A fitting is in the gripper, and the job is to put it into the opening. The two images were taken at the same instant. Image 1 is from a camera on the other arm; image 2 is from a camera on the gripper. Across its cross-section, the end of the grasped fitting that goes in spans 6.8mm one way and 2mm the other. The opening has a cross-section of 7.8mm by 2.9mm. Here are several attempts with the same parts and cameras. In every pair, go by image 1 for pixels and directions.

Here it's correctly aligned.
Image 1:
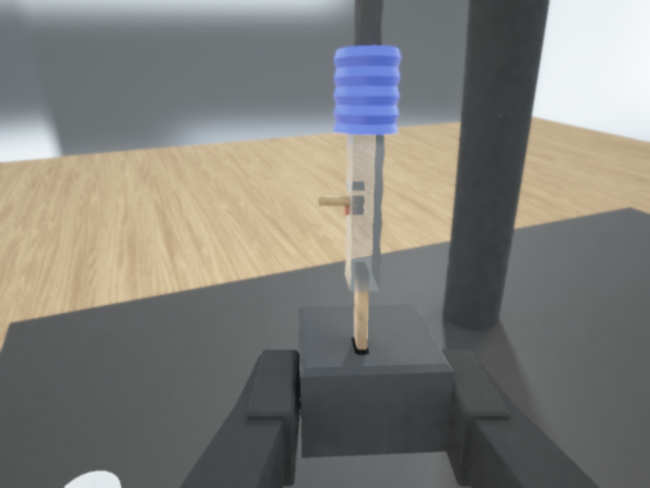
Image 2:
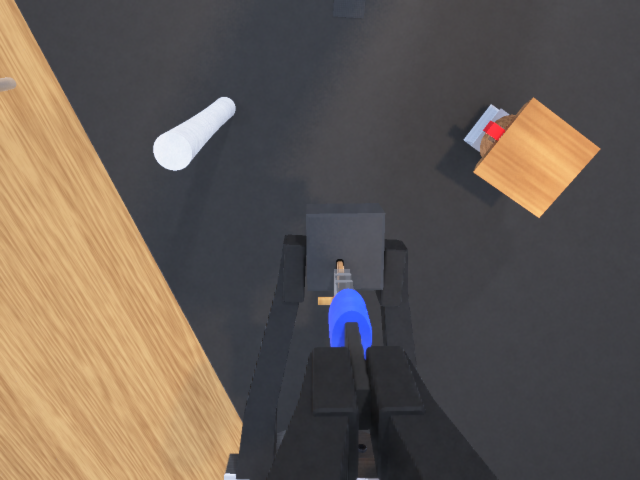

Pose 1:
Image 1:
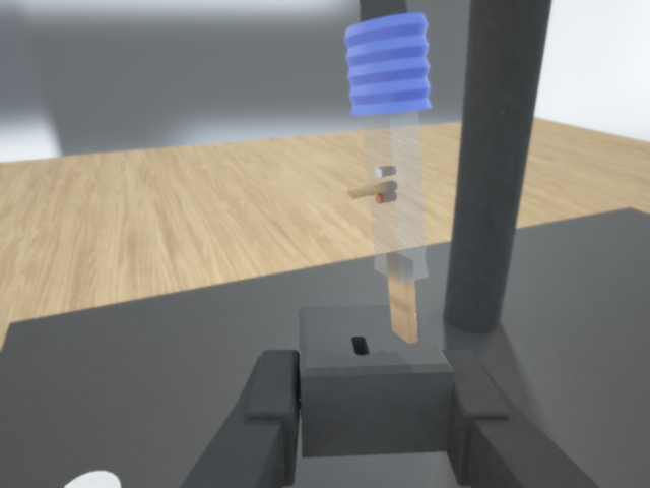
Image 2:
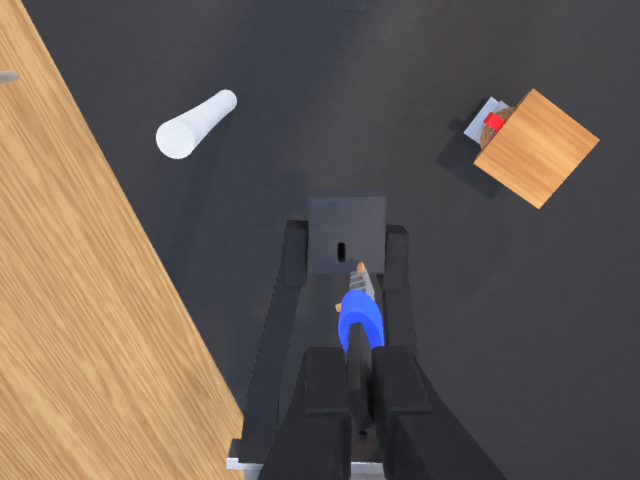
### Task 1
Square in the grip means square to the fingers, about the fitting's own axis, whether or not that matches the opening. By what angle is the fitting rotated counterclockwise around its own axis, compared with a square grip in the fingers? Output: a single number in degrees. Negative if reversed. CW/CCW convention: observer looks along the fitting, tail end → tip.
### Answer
19

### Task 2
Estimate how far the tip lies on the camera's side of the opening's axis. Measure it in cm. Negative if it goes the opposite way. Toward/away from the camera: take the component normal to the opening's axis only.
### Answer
0.4
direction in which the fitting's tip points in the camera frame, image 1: [0.11, 0.95, 0.29]

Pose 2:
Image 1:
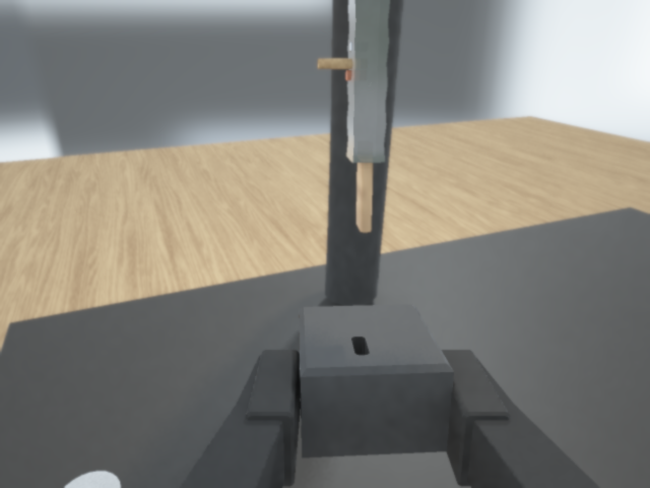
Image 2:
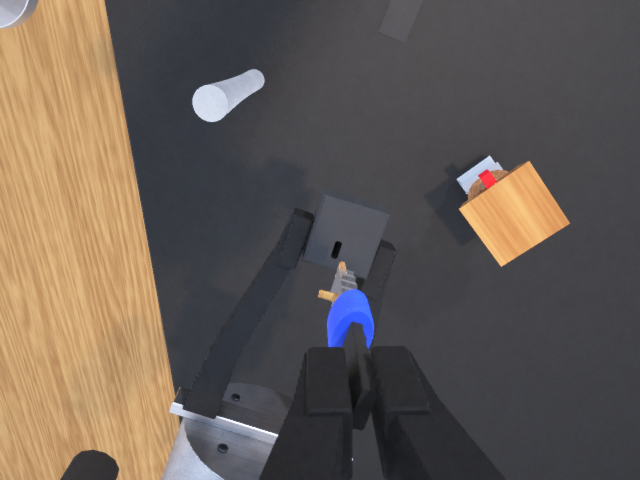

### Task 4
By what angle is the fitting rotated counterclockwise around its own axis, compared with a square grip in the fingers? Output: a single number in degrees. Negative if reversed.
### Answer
-18

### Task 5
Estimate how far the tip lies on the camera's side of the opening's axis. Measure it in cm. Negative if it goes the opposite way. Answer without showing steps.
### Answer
0.0
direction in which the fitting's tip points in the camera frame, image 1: [0.00, 0.96, 0.29]

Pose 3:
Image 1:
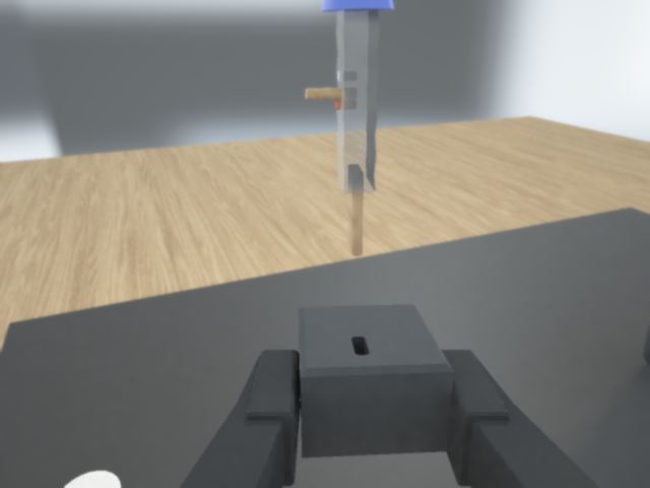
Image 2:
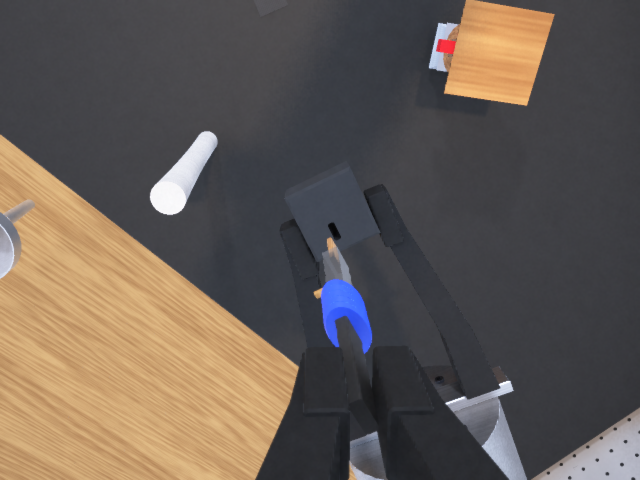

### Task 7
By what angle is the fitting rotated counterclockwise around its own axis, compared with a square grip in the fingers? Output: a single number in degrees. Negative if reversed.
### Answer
27

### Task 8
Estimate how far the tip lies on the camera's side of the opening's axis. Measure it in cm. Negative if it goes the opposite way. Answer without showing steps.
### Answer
-0.1
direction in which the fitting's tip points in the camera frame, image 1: [0.02, 0.91, 0.41]

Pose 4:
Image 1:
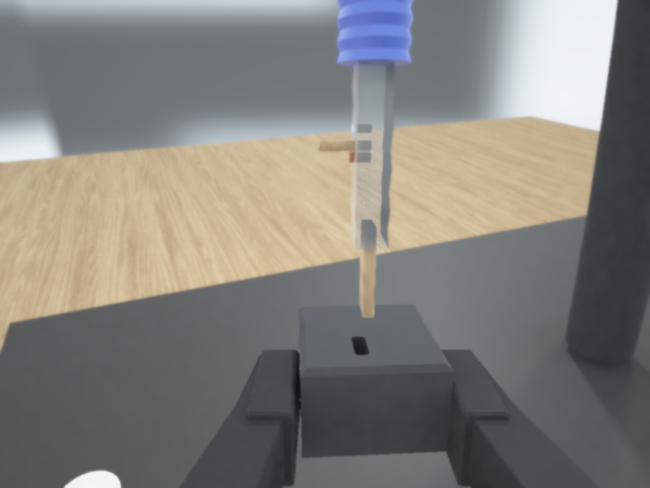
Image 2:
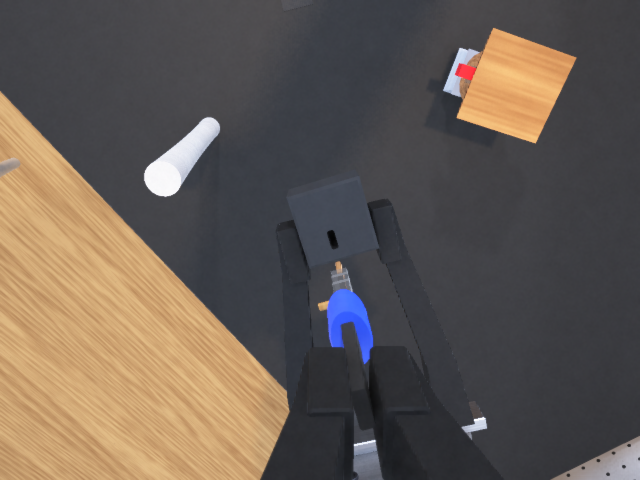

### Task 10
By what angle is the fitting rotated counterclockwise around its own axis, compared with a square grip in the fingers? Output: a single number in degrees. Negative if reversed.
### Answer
15

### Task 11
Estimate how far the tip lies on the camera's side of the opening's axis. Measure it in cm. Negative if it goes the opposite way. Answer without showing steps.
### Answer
0.8
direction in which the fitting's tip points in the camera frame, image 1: [0.00, 0.96, 0.29]
